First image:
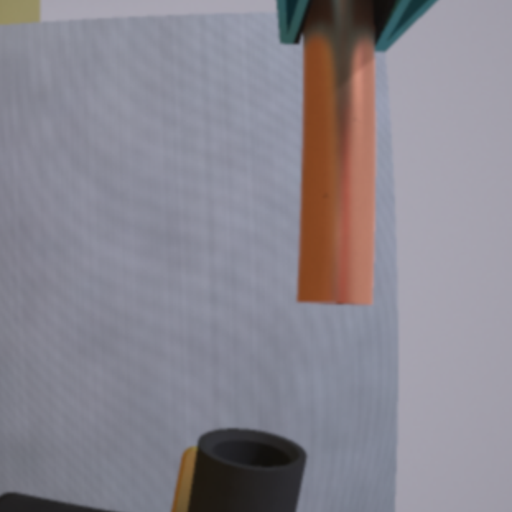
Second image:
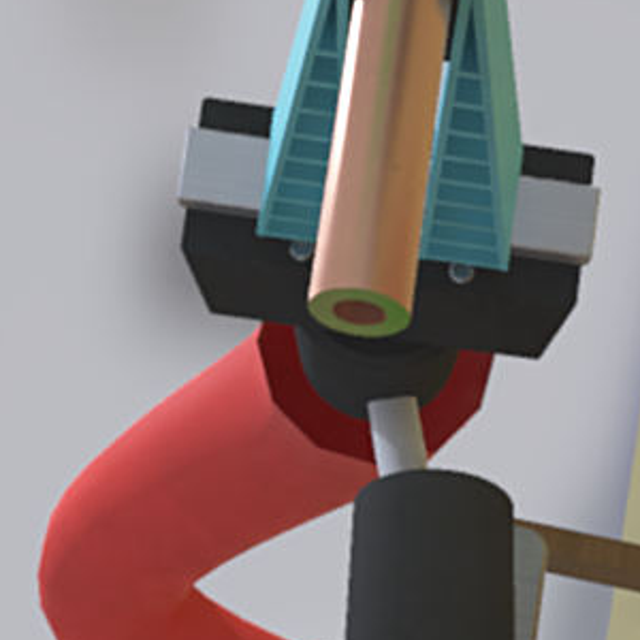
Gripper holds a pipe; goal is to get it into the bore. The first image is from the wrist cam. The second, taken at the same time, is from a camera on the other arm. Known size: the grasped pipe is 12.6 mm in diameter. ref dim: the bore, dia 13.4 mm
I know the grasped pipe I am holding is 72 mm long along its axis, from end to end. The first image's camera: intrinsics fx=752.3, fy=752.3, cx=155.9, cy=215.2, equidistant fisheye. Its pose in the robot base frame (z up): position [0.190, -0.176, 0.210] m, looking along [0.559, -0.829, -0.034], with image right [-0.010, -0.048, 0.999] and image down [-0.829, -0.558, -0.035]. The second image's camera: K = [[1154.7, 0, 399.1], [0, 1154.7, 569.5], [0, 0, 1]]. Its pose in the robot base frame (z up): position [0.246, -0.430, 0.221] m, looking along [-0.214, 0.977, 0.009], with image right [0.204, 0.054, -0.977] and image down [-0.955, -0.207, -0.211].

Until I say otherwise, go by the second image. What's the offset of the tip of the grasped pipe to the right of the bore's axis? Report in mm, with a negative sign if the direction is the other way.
-9.9

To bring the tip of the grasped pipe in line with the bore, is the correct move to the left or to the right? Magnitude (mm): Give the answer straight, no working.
9.9 mm right

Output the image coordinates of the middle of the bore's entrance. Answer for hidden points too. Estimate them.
(433, 509)

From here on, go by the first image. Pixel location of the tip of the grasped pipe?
(334, 303)

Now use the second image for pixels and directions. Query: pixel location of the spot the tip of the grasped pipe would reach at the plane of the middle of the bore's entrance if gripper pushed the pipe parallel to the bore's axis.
(346, 496)

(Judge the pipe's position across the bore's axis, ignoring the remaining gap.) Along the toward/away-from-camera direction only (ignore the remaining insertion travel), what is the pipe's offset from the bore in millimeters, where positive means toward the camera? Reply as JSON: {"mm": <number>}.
{"mm": 2.1}

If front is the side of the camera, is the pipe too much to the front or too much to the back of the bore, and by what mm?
Too much to the front, 2.1 mm.

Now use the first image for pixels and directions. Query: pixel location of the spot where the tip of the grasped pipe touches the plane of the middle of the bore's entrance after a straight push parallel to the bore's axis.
(309, 450)

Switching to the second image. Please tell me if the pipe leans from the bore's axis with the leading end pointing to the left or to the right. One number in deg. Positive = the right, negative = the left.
-4

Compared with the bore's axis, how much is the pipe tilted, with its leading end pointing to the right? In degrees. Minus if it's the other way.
-4

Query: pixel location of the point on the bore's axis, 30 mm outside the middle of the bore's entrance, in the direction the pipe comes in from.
(439, 300)

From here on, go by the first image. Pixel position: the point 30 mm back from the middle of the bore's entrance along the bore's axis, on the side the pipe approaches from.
(279, 273)

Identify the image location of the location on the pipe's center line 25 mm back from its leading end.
(338, 153)

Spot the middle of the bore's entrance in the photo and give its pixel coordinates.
(252, 448)

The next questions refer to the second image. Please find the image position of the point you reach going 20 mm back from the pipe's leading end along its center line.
(379, 169)

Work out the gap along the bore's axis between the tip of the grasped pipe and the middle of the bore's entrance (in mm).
25.8

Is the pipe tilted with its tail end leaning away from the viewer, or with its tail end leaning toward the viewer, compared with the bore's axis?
toward

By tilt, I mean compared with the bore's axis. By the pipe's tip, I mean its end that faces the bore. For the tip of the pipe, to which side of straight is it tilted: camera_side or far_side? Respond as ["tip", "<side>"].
["tip", "far_side"]

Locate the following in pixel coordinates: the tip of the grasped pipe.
(359, 312)

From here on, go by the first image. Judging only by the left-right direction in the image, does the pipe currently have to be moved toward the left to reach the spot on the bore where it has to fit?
Yes
